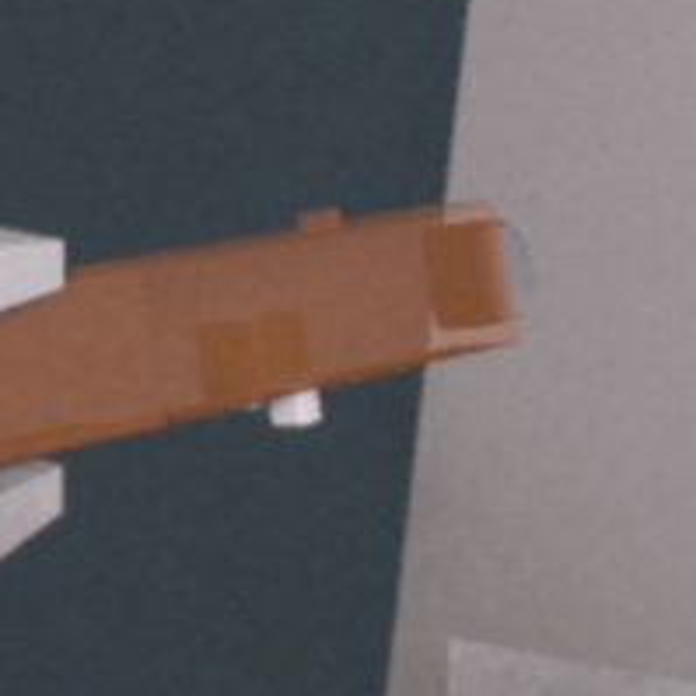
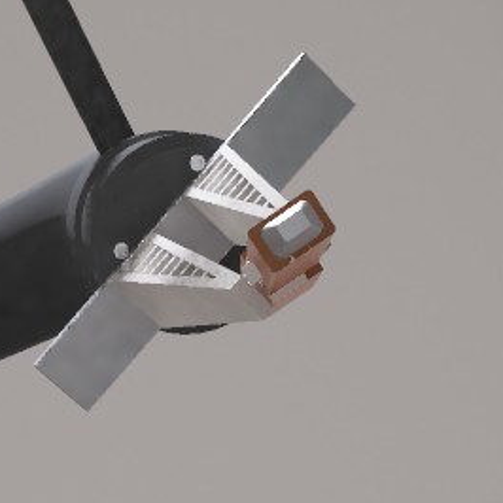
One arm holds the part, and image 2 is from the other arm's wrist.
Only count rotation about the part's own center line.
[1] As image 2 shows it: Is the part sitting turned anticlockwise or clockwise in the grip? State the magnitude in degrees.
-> Clockwise, 14 deg
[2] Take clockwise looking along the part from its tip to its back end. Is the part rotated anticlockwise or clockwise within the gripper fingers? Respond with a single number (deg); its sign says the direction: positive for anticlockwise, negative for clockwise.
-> -14
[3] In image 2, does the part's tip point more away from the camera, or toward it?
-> Toward
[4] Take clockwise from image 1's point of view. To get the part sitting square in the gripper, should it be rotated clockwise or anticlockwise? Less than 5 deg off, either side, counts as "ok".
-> Clockwise
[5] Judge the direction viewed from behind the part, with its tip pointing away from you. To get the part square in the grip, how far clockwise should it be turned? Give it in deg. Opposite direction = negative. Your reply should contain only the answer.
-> +14
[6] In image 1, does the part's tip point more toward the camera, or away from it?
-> Away
